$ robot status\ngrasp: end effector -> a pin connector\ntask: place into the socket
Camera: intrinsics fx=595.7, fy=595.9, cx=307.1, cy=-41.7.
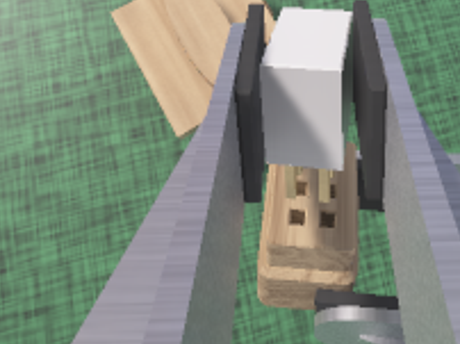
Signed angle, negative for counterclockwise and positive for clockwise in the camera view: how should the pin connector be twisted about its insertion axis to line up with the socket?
-6°
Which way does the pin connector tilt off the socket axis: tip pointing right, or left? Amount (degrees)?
7 degrees right
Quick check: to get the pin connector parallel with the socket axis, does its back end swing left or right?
right
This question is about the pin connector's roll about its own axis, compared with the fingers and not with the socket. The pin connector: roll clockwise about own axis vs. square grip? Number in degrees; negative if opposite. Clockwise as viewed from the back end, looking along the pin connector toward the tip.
+10
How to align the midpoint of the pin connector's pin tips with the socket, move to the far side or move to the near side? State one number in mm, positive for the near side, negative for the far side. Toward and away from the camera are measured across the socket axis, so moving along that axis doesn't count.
-1.5
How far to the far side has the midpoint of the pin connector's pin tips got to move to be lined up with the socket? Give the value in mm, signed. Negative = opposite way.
+1.5
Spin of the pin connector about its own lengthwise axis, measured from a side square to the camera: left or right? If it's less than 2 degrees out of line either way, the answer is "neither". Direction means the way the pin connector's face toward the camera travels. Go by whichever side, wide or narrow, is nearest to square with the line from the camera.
left
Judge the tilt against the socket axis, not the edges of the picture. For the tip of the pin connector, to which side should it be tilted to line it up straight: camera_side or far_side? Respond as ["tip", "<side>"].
["tip", "far_side"]
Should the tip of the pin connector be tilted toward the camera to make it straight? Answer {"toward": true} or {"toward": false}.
{"toward": false}
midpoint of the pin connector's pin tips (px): (313, 172)
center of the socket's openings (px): (314, 188)
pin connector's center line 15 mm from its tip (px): (311, 95)
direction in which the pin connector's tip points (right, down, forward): [0.03, 0.92, 0.40]
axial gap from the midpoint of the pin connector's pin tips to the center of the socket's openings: 8.0 mm
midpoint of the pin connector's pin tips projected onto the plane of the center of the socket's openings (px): (310, 196)
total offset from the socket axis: 1.6 mm
